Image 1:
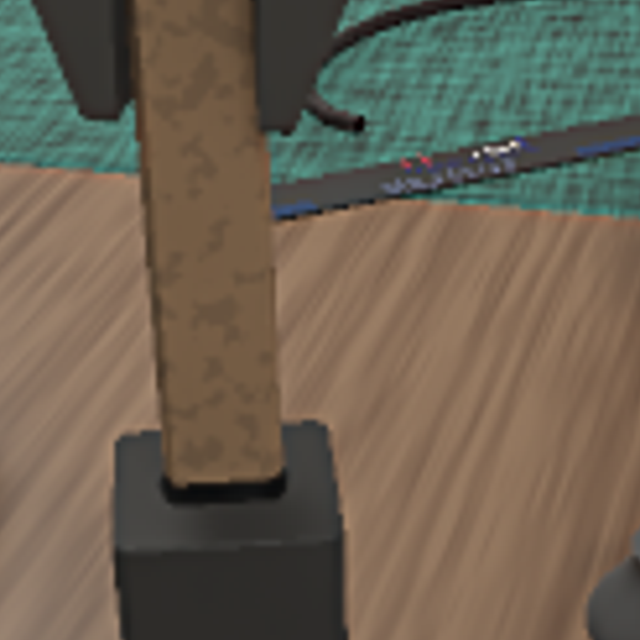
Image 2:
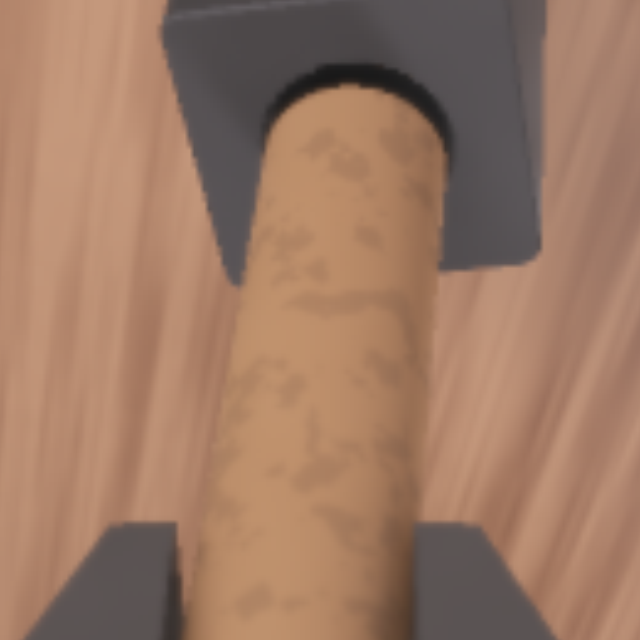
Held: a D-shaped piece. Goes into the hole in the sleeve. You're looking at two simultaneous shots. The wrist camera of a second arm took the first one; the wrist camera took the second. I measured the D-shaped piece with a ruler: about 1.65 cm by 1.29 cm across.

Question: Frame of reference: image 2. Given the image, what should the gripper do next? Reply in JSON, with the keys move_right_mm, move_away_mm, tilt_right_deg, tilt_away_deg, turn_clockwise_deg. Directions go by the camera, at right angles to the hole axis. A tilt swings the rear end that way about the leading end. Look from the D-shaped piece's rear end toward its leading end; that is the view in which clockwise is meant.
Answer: {"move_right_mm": 0.0, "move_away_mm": 0.1, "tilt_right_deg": 0, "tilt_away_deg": 0, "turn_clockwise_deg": 0}
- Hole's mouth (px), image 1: [224, 481]
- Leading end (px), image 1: [223, 463]
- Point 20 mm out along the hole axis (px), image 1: [216, 353]
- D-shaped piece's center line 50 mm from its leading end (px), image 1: [201, 116]
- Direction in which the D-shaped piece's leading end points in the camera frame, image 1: [0.05, 0.86, 0.51]
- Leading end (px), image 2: [355, 165]
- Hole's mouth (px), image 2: [357, 147]
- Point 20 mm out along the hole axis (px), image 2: [341, 285]
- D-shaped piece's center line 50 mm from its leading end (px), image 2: [307, 561]
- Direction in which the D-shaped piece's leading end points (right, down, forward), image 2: [0.07, -0.74, 0.66]
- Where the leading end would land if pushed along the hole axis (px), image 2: [357, 146]
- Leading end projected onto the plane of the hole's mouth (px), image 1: [224, 481]
